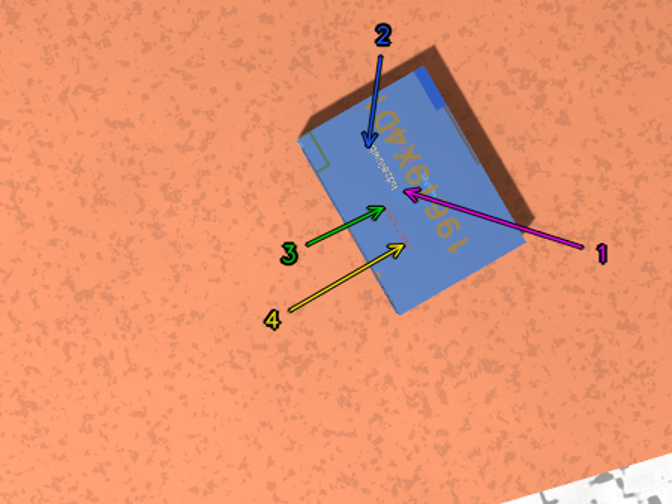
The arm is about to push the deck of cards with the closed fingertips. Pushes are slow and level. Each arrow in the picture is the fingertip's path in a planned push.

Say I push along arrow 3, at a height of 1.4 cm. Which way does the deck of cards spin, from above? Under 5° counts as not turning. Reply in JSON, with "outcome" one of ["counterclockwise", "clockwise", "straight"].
{"outcome": "straight"}
